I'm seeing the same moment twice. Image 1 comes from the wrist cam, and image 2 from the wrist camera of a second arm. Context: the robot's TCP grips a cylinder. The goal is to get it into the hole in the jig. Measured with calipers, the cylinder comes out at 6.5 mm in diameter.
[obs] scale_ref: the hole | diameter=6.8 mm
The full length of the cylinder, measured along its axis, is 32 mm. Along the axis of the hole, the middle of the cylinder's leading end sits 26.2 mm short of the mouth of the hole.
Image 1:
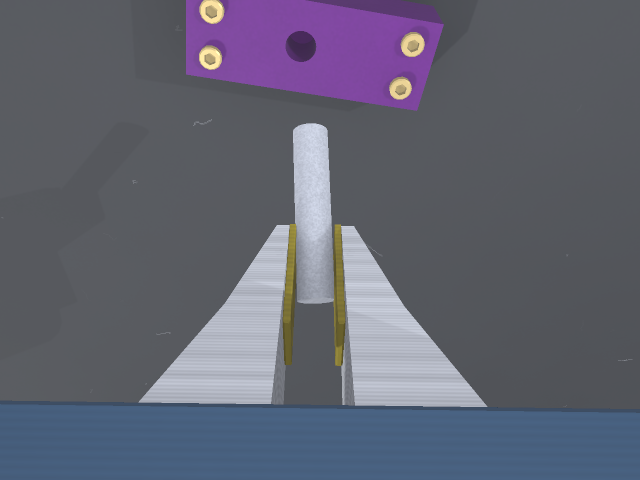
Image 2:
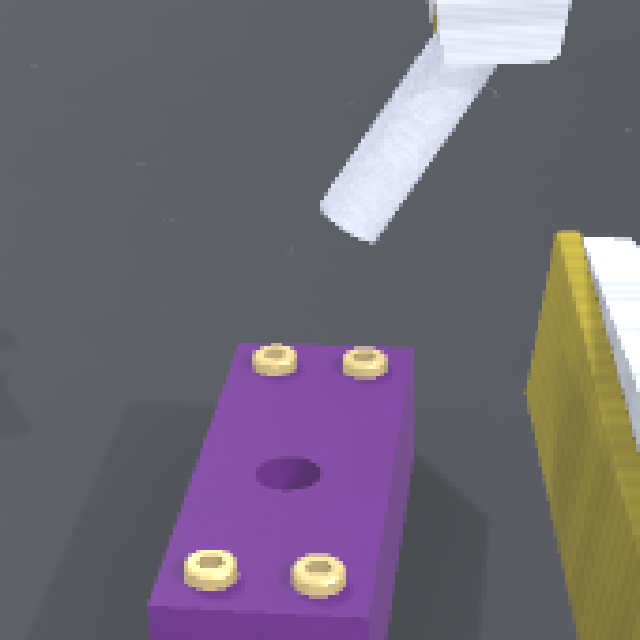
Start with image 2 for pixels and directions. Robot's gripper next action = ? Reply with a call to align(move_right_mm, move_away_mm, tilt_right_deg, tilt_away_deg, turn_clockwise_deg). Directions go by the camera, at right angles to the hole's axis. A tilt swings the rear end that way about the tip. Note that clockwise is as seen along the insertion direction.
align(-6.7, -2.6, -34, -4, 0)
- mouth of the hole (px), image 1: (300, 46)
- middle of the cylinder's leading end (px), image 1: (310, 131)
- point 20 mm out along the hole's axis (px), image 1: (297, 83)
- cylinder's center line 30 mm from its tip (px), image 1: (315, 289)
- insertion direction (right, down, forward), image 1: [0.01, -0.64, 0.77]
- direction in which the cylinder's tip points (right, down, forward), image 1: [-0.03, -0.96, 0.27]
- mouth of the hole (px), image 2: (288, 473)
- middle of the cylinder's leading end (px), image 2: (347, 221)
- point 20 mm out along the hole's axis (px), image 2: (280, 293)
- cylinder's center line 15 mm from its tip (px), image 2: (435, 93)
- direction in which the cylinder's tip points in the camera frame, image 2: [-0.51, 0.79, 0.34]
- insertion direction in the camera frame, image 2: [0.07, 0.91, 0.41]
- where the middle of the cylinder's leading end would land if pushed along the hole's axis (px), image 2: (353, 459)
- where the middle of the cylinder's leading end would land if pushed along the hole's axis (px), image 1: (312, 76)
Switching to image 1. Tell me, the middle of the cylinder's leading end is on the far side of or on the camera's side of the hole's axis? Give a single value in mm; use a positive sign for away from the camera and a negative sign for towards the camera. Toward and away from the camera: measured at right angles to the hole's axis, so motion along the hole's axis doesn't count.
6.5
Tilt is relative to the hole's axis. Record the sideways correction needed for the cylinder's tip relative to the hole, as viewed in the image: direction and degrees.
Right, 5°
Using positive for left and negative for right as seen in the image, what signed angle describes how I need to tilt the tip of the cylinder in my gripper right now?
-5°
